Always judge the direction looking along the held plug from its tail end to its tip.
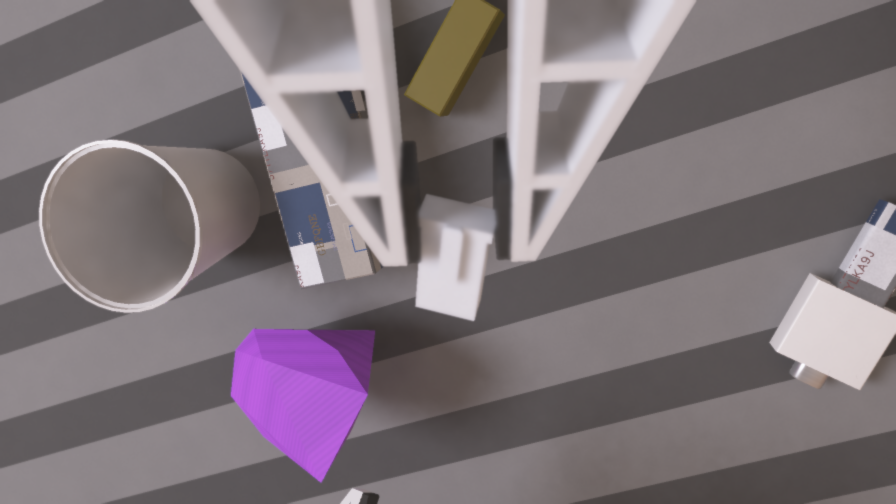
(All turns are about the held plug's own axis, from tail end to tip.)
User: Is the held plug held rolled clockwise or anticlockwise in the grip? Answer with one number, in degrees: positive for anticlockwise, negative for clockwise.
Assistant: -15
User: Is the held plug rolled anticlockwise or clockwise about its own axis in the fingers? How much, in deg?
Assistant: Clockwise, 15°
